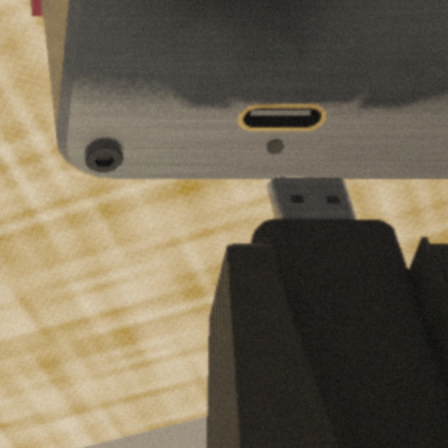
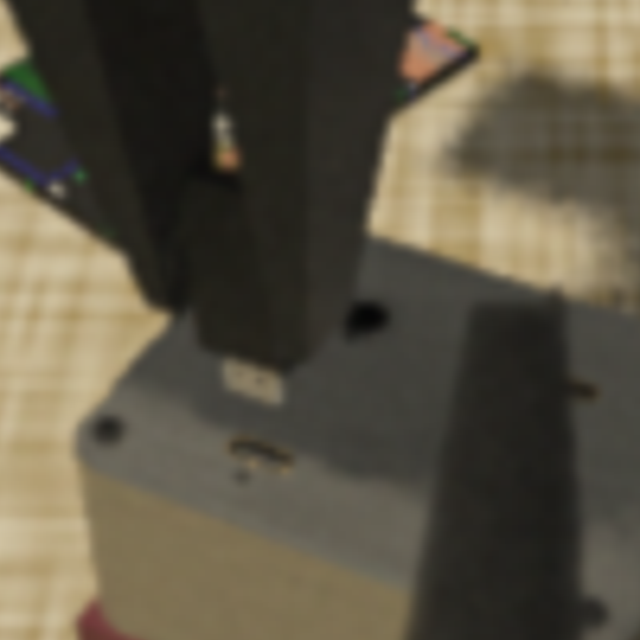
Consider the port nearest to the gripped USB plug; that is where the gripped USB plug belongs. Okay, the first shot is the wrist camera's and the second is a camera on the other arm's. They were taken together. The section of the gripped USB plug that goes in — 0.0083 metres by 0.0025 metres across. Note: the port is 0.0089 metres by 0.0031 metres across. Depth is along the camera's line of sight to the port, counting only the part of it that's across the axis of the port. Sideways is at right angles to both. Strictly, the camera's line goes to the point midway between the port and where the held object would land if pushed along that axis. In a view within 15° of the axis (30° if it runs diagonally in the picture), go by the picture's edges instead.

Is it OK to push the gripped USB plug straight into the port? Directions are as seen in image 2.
Not yet. Move the gripped USB plug 0.5 mm closer to the camera. Then push it straight in.
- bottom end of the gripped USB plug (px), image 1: [305, 183]
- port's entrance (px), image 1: [282, 117]
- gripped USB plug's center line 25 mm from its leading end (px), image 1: [363, 390]
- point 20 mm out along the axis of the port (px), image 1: [325, 254]
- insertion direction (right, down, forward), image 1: [0.00, -0.67, 0.74]
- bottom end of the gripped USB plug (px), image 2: [256, 389]
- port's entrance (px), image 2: [260, 454]
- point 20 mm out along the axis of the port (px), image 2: [248, 339]
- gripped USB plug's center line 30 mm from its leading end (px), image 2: [231, 212]
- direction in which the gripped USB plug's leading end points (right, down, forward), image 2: [0.07, 0.80, 0.60]
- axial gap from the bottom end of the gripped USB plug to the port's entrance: 10.9 mm
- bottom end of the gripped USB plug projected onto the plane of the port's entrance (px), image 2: [262, 450]
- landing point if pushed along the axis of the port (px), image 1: [283, 113]

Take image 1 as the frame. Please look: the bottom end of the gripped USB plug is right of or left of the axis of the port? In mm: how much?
right, 0.3 mm
